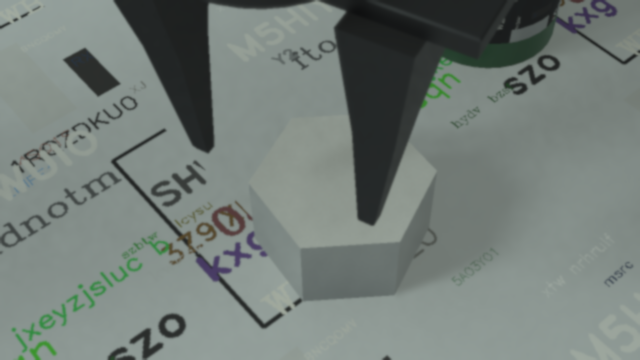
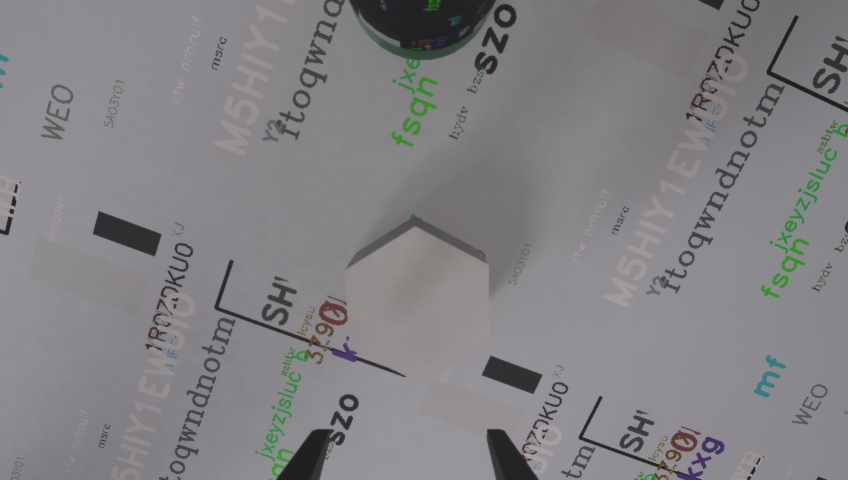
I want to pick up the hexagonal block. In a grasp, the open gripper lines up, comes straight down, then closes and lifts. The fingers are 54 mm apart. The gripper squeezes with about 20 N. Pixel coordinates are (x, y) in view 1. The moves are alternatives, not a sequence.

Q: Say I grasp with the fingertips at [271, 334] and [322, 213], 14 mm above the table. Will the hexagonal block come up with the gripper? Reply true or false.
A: false

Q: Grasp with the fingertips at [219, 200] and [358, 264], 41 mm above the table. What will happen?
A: The fingers miss it, and close on air.

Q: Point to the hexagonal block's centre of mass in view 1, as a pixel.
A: [342, 205]
